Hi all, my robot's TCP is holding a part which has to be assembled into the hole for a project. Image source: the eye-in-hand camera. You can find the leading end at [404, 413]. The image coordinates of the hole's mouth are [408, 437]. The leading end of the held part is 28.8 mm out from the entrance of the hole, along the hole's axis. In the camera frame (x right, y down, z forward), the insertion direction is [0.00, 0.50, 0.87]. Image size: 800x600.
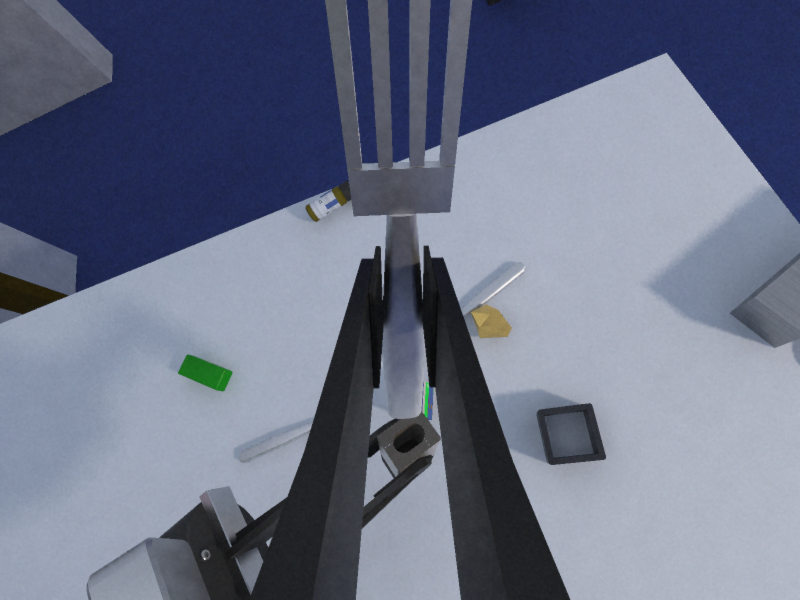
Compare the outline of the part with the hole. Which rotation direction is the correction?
Counterclockwise

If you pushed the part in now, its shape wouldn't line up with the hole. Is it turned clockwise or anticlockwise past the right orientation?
It's turned clockwise past it.

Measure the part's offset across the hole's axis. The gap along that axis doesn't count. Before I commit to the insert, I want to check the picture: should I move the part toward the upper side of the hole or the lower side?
Move it toward the lower side in the picture.

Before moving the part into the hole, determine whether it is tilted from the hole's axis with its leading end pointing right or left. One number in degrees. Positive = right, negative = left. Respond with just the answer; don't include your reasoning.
1

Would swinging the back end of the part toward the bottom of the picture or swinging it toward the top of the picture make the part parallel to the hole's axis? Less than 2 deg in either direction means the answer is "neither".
down

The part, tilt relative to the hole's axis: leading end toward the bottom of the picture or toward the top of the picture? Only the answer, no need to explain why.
down

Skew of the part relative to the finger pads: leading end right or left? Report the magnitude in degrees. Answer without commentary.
0 deg

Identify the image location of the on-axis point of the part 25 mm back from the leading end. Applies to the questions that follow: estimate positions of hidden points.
[404, 382]

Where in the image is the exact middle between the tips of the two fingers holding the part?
[402, 287]

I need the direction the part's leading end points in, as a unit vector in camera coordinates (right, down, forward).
[0.01, 0.62, 0.79]

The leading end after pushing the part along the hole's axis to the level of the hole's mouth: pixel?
[403, 430]

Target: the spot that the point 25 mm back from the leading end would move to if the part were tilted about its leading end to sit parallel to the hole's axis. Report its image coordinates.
[405, 393]
